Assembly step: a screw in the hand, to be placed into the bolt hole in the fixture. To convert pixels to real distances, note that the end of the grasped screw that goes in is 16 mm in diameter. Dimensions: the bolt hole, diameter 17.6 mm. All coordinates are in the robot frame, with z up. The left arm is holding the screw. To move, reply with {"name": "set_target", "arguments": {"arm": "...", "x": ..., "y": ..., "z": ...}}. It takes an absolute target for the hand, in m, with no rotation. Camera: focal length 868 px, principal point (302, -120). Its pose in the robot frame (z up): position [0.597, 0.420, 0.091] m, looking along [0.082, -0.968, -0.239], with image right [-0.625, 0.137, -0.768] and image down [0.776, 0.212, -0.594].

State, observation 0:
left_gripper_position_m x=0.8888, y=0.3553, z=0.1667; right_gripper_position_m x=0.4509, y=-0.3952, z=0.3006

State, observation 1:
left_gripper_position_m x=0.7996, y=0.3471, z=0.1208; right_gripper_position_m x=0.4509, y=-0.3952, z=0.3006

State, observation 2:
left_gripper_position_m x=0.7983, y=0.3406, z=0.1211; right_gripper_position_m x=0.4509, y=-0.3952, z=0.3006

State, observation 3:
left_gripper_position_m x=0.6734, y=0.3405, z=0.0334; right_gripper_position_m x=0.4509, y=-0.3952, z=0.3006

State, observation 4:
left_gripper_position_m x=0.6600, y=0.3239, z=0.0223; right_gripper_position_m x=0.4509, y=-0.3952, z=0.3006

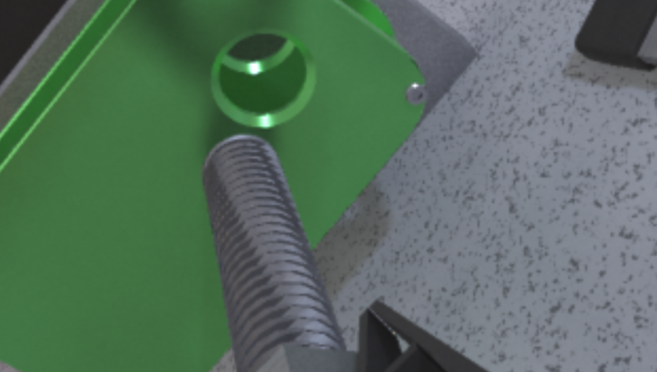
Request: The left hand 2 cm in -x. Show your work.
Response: Now at x=0.6600, y=0.3239, z=0.0223
Move by x=-0.0200, y=0.0000, z=0.0000
x: 0.6600 - 0.0200 = 0.6400
y: 0.3239 + 0.0000 = 0.3239
z: 0.0223 + 0.0000 = 0.0223
Answer: {"name": "set_target", "arguments": {"arm": "left", "x": 0.6400, "y": 0.3239, "z": 0.0223}}
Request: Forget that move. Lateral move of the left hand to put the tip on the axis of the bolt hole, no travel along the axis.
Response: {"name": "set_target", "arguments": {"arm": "left", "x": 0.6423, "y": 0.3239, "z": 0.0304}}
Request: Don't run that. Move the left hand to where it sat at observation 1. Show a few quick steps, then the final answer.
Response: Now at x=0.6600, y=0.3239, z=0.0223
Move by x=0.1396, y=0.0232, z=0.0985
x: 0.6600 + 0.1396 = 0.7996
y: 0.3239 + 0.0232 = 0.3471
z: 0.0223 + 0.0985 = 0.1208
Answer: {"name": "set_target", "arguments": {"arm": "left", "x": 0.7996, "y": 0.3471, "z": 0.1208}}
